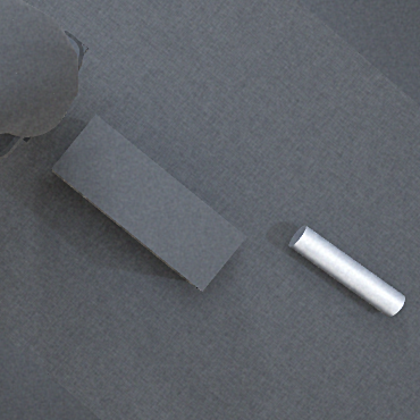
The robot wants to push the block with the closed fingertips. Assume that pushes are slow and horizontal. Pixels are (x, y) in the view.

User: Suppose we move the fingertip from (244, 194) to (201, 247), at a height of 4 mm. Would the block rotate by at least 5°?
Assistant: Yes.
